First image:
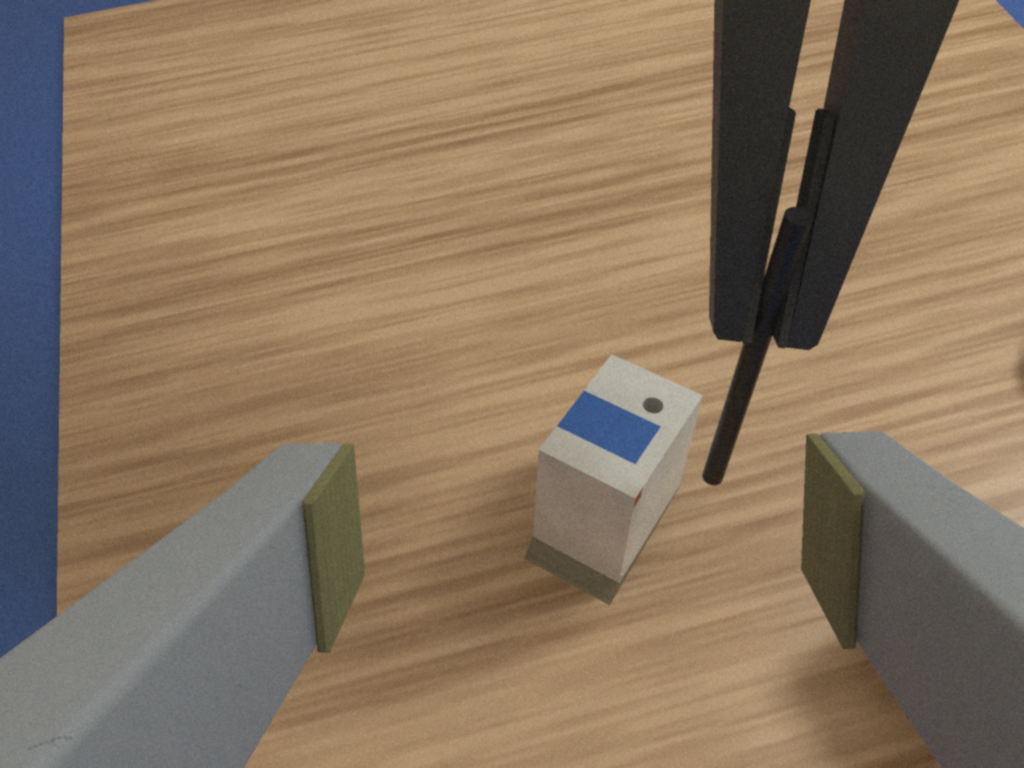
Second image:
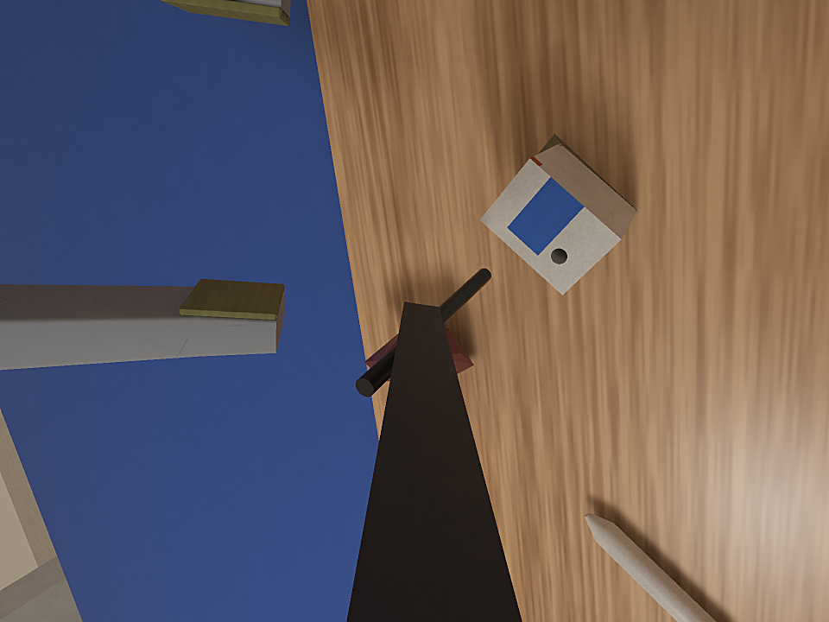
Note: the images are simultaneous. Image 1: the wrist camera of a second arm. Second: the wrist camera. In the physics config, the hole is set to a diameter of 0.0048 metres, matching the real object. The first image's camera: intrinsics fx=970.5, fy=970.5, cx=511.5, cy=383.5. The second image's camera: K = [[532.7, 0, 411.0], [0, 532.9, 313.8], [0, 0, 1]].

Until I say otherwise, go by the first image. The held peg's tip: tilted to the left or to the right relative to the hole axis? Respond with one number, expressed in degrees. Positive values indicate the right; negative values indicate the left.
-1
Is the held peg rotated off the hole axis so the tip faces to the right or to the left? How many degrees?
Left, 1°
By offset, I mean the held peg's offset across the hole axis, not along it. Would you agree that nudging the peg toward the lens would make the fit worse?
Yes
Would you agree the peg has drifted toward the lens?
Yes
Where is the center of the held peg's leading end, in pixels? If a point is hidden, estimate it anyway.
(712, 476)
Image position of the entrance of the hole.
(653, 405)
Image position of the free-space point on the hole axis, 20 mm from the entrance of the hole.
(664, 345)
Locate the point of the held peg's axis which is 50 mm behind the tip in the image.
(767, 309)
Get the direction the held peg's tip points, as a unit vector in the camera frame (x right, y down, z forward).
[-0.04, 0.65, 0.75]
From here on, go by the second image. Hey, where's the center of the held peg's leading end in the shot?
(484, 275)
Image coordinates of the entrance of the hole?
(559, 256)
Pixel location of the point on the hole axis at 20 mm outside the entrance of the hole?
(540, 278)
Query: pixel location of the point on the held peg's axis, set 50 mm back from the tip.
(410, 344)
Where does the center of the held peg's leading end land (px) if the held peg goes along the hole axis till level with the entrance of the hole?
(486, 273)
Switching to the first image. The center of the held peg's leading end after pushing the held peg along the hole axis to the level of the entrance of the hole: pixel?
(711, 482)
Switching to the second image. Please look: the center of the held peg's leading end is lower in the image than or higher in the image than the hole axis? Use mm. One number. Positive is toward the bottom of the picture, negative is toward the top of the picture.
9.1
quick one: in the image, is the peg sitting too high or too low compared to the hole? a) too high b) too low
b
